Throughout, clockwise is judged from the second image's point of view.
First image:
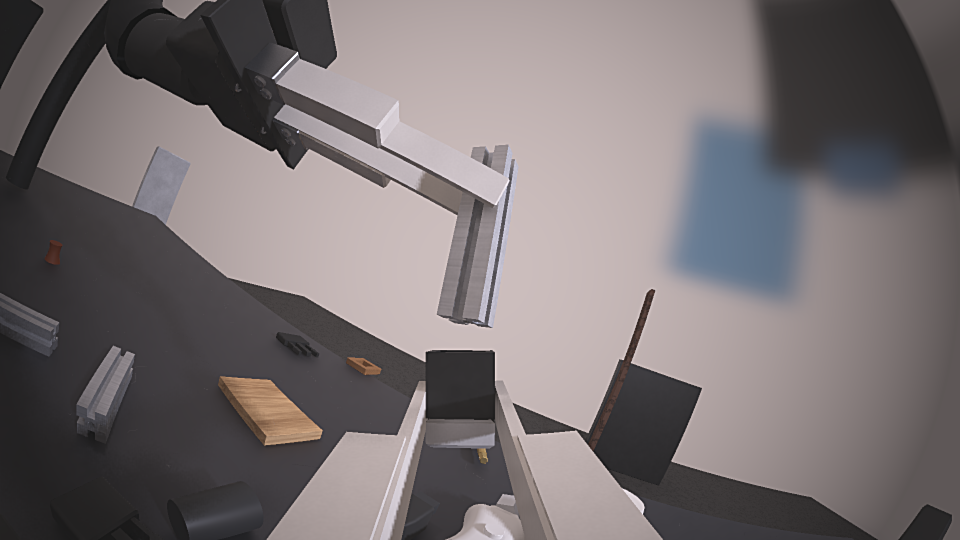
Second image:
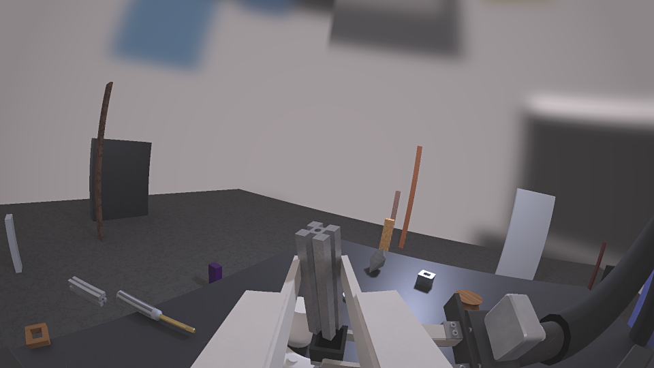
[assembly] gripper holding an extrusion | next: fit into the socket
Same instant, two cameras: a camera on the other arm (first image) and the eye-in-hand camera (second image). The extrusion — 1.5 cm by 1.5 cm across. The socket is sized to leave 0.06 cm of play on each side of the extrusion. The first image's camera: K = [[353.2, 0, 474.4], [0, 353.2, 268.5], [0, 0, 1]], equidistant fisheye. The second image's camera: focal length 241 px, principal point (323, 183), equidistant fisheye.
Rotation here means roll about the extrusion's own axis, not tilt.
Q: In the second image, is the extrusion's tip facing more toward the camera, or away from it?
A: Away
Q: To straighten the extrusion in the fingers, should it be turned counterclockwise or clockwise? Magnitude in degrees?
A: Counterclockwise, 32.2°
